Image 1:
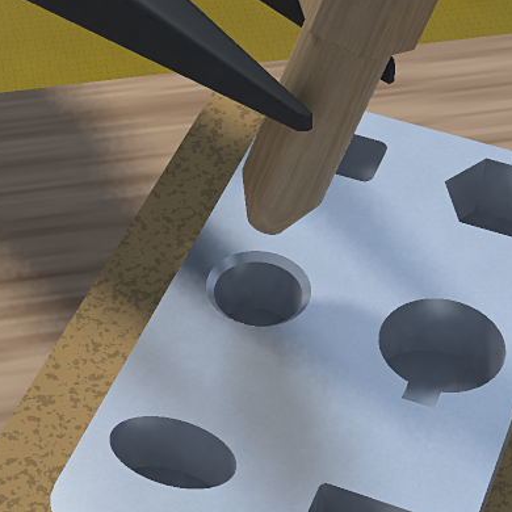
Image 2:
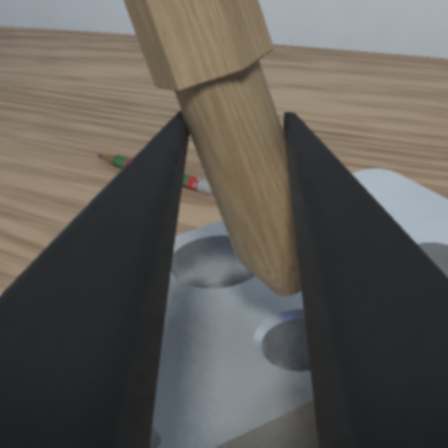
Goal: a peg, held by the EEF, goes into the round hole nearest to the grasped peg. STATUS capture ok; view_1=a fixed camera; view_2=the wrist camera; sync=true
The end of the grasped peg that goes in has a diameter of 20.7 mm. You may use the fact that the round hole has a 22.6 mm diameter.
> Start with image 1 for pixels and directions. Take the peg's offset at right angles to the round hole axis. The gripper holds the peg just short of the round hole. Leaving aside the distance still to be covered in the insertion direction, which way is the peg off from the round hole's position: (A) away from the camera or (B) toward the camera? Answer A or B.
A
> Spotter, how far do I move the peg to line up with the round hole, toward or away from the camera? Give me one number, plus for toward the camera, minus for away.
+3.3 mm
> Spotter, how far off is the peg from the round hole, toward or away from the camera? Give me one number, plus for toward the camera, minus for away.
-3.3 mm
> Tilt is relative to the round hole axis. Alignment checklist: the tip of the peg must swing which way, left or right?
right
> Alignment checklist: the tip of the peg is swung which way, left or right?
left
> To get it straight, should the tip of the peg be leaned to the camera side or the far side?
Lean it 6° to the far side.
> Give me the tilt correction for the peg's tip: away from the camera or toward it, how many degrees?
Away from the camera, 6°
